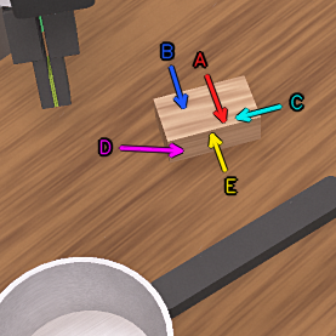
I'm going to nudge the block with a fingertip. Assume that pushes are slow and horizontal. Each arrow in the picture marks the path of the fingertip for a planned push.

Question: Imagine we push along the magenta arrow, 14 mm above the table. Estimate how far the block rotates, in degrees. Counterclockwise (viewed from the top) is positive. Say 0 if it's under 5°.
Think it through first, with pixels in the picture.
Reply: The push goes from (121, 147) to (181, 150).
In the picture, it goes mostly right.
The center of mass is at (207, 119).
The push's line passes below the center of mass.
Pushing right, below the center of mass, turns it counterclockwise.
Answer: 11
